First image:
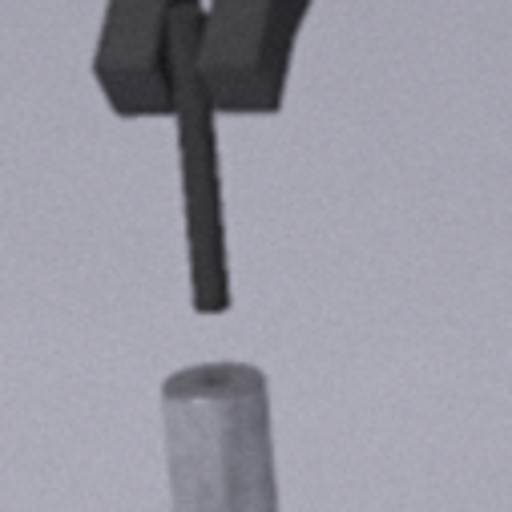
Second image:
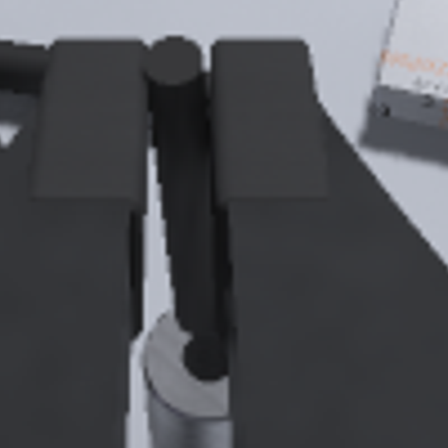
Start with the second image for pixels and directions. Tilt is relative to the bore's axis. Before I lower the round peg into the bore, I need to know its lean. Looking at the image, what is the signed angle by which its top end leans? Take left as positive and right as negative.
2°
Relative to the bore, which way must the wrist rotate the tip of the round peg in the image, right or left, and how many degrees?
Left, 2 degrees
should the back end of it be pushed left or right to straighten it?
right
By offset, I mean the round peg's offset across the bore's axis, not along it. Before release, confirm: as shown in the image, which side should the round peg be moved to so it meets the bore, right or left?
Right
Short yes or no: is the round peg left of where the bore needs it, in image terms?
Yes
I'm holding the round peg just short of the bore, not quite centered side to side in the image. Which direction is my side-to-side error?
Leftward.
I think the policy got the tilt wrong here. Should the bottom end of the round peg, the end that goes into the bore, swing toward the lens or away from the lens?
away
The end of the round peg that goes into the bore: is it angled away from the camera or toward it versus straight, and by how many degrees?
Toward the camera, 4°
